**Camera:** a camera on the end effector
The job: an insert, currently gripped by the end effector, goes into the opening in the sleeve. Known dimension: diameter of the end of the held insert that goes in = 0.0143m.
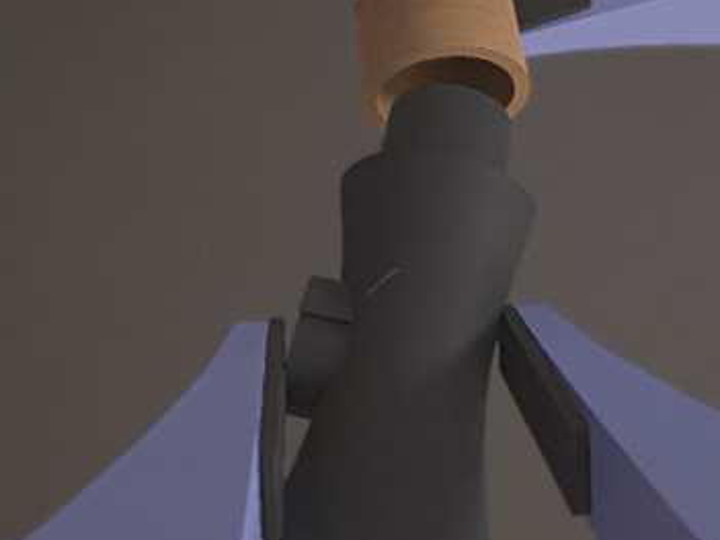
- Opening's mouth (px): (446,97)
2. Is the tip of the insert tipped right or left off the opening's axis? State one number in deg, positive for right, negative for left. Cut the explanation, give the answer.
15
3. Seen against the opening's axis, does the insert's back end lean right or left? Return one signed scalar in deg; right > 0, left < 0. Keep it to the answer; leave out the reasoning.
-15
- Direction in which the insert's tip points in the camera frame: [0.19, -0.75, 0.63]
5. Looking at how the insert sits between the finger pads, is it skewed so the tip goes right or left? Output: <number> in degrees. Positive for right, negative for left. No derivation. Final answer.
15
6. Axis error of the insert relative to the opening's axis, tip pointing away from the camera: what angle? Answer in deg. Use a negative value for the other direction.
3
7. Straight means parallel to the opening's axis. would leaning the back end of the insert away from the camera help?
yes
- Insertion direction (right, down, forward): [-0.08, -0.77, 0.63]
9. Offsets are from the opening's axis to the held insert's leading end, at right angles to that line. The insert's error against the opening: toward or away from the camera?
Toward
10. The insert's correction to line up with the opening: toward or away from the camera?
Away
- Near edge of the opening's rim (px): (439,56)
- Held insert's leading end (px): (451,120)
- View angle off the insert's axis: 56°
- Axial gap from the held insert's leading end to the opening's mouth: 0.0043 m
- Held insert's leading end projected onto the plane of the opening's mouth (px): (447,89)
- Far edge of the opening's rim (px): (451,134)
